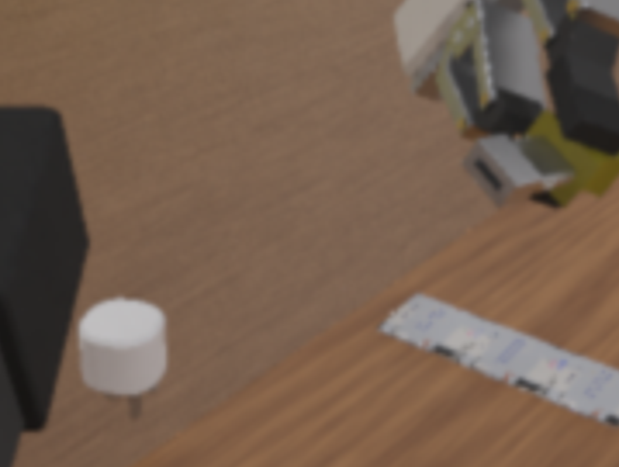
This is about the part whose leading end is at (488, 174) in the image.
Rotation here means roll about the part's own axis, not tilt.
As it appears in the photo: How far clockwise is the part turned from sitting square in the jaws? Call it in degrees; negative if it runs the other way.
-7
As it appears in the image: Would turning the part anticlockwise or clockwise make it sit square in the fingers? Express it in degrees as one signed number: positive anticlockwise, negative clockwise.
-7
